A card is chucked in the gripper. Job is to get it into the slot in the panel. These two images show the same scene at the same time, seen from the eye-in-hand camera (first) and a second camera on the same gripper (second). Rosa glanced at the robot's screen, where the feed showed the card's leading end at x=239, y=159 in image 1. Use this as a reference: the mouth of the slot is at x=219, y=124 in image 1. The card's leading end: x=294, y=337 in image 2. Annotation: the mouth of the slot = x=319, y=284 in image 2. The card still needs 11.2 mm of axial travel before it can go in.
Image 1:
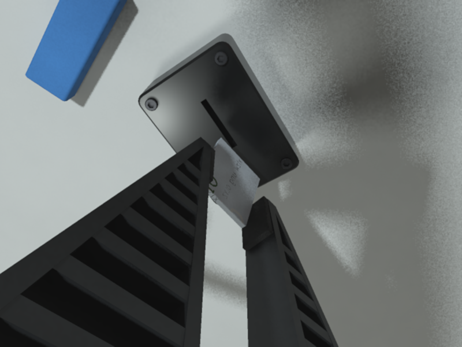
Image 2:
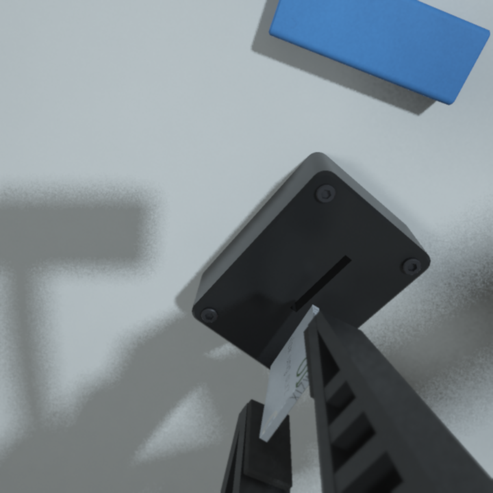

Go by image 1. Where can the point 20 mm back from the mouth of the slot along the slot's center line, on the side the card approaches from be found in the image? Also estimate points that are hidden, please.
x=215, y=143
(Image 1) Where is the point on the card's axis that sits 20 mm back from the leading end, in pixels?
x=228, y=185
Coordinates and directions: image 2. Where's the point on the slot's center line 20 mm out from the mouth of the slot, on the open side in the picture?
x=327, y=322
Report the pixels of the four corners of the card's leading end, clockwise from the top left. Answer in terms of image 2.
x=312, y=304, x=318, y=308, x=276, y=369, x=270, y=365
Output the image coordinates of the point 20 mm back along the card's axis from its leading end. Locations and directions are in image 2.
x=291, y=374
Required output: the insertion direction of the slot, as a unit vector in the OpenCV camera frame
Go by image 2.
[0.05, -0.43, 0.90]
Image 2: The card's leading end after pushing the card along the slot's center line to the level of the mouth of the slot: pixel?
x=292, y=316
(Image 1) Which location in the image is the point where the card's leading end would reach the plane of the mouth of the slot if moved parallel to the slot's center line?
x=239, y=148
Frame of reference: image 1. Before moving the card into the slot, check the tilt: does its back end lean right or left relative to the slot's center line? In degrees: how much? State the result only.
10 degrees left
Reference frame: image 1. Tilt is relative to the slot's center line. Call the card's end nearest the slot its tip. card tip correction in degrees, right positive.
-10
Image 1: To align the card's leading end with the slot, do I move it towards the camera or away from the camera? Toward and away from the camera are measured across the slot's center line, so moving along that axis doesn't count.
Towards
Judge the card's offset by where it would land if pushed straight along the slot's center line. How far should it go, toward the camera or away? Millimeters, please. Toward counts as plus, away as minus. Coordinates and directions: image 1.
+10.3 mm
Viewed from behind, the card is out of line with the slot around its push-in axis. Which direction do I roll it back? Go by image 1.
Clockwise
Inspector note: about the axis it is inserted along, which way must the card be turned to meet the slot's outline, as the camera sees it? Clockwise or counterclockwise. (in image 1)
clockwise
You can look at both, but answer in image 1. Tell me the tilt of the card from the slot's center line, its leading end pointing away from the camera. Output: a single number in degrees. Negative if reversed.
-3
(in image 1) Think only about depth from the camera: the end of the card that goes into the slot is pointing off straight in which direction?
Toward the camera
